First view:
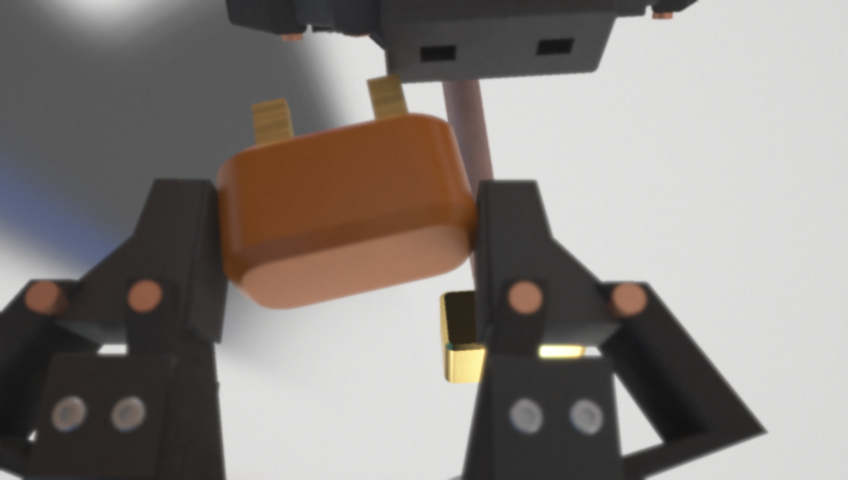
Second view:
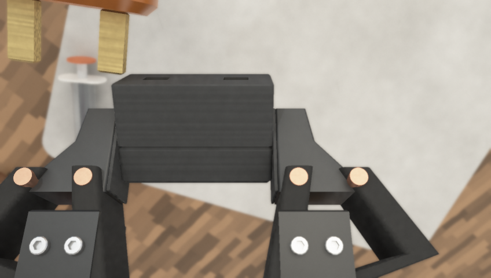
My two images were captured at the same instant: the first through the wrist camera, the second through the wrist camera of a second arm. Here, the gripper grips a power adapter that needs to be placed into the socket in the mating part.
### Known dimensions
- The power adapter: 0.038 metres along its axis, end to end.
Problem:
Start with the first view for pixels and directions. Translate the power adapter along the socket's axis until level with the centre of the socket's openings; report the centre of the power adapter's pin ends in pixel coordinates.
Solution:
(327, 77)
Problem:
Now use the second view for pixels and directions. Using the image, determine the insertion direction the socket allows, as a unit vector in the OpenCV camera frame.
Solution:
[0.00, 0.95, 0.32]
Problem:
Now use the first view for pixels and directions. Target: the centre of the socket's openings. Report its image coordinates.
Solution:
(496, 50)
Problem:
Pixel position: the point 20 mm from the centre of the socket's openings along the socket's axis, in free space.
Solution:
(509, 141)
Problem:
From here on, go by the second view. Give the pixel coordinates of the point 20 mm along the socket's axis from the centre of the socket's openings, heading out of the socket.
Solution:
(193, 1)
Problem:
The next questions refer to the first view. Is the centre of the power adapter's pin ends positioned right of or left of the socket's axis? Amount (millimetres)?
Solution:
32.6 mm left
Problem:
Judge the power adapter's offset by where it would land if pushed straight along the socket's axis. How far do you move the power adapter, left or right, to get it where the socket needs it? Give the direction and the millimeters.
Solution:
32.6 mm right
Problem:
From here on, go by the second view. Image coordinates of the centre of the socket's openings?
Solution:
(196, 78)
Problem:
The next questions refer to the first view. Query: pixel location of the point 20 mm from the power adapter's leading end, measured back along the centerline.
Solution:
(342, 179)
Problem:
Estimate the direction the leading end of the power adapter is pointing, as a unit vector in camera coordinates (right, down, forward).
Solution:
[-0.21, -0.86, 0.46]
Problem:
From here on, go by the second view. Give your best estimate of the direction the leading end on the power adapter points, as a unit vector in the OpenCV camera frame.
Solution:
[-0.14, 0.96, 0.25]
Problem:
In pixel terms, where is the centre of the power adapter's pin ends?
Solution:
(68, 67)
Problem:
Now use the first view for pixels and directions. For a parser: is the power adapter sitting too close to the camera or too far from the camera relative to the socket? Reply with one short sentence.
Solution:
It is too far from the camera.
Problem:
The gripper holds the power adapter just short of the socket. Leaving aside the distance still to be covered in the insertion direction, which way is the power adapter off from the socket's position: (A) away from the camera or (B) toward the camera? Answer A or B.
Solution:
A
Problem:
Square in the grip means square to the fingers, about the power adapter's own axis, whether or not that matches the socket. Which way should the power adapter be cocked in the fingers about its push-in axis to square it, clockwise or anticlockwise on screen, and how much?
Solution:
clockwise, 4.2°
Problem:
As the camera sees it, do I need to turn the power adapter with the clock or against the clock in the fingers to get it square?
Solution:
with
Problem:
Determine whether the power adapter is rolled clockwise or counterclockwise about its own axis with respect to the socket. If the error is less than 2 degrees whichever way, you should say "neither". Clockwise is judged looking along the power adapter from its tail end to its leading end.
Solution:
Counterclockwise
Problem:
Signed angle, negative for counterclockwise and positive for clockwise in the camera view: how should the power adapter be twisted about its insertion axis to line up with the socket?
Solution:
3.5°
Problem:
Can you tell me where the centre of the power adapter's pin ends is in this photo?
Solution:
(327, 93)
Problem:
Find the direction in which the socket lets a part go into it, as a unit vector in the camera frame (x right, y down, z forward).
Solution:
[-0.07, -0.91, 0.40]
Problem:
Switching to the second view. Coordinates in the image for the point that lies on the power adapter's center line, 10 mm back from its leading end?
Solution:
(69, 27)
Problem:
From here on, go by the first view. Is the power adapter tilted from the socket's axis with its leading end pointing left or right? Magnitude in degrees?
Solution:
8.3 degrees left
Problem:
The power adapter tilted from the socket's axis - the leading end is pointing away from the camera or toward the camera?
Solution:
Away
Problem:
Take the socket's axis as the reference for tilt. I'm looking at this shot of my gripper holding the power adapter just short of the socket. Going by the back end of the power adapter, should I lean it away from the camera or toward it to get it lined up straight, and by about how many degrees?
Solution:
Away from the camera, 3.9°
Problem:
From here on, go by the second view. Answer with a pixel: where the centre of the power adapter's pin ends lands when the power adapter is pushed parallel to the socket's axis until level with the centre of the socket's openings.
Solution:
(70, 81)
